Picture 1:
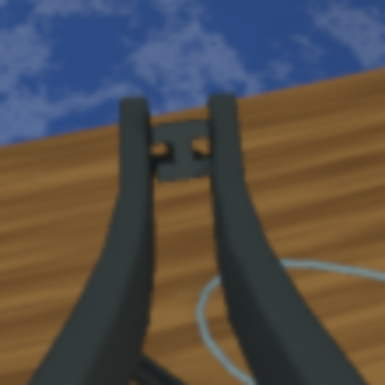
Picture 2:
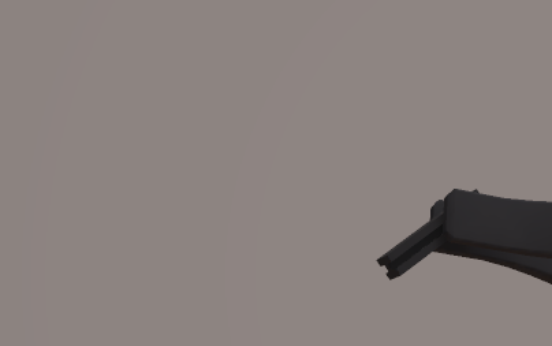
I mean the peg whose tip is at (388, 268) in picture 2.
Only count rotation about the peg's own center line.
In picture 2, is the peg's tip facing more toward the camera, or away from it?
toward
